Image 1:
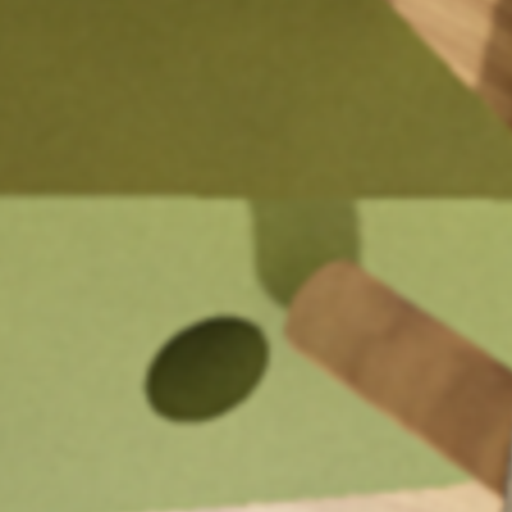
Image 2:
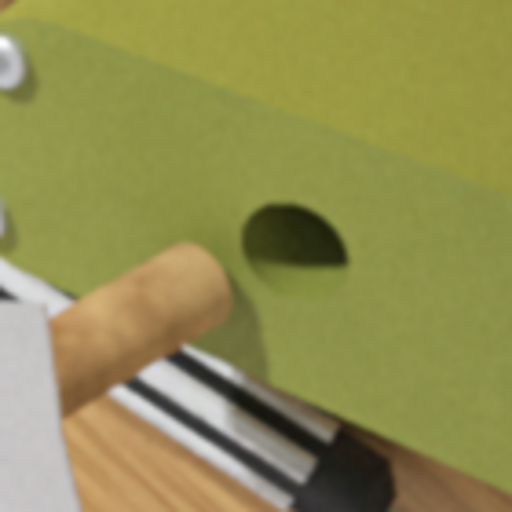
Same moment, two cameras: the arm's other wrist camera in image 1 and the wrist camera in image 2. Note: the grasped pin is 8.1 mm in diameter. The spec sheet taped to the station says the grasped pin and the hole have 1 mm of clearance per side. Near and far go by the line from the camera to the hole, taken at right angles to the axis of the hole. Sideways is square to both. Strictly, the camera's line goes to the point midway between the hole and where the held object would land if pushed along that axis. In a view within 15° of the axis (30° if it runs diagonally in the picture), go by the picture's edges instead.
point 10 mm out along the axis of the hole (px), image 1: [256, 447]
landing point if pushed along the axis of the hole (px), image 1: [317, 297]
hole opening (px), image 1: [208, 370]
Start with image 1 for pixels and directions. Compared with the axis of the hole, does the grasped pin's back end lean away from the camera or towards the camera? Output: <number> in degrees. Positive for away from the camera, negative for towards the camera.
10
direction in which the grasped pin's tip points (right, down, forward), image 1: [-0.76, -0.38, 0.52]
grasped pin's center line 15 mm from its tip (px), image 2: [80, 354]
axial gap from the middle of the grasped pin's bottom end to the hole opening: 1 mm
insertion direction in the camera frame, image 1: [-0.53, -0.43, 0.73]
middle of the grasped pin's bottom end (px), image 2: [198, 283]
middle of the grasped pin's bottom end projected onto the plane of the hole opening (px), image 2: [205, 275]
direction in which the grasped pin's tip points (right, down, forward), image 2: [0.77, -0.35, 0.53]
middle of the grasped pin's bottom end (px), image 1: [324, 307]
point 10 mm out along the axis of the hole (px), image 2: [249, 311]
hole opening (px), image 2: [294, 252]
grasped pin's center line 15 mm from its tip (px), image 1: [459, 400]
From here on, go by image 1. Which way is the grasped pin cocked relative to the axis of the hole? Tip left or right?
left
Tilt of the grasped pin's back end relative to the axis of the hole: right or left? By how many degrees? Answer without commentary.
right, 16 deg
